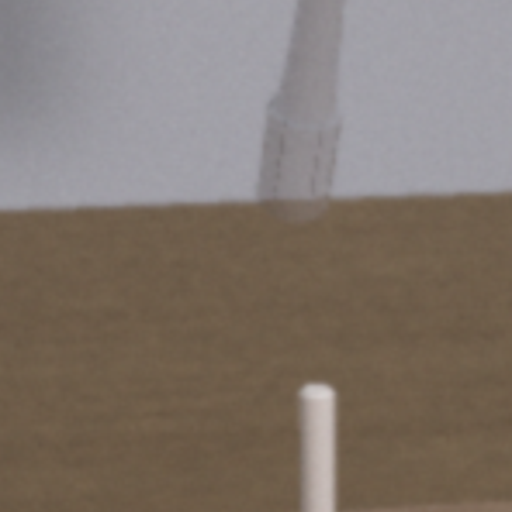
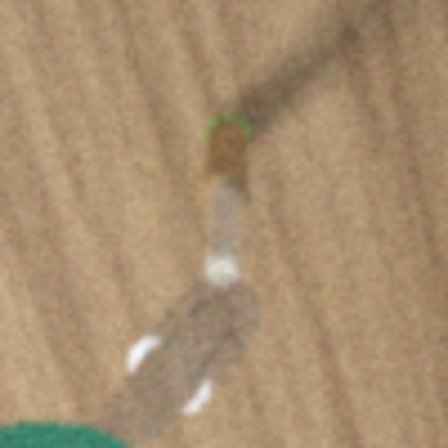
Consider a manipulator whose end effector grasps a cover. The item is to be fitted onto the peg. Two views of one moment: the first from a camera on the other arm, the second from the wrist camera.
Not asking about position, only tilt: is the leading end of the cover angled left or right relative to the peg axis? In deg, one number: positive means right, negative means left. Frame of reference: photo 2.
+21
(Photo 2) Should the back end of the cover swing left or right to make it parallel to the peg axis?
Right
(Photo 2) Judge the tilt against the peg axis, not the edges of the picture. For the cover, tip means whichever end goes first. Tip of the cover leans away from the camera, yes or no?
No
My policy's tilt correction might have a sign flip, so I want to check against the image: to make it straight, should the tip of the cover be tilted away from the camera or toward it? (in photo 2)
The tip should be tilted away from the camera.
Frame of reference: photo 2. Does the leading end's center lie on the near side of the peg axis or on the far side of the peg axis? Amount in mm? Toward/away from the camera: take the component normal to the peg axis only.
Near side, 3 mm
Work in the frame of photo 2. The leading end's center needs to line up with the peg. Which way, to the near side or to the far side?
Far side
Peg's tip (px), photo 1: [316, 388]
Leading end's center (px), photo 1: [292, 201]
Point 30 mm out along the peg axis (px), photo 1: [314, 194]
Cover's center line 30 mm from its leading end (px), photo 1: [317, 28]
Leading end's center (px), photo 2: [222, 310]
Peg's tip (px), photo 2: [222, 271]
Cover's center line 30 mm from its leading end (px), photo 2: [122, 433]
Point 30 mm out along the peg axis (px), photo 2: [220, 338]
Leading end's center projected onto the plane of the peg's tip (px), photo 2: [224, 248]
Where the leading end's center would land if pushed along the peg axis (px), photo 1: [294, 387]
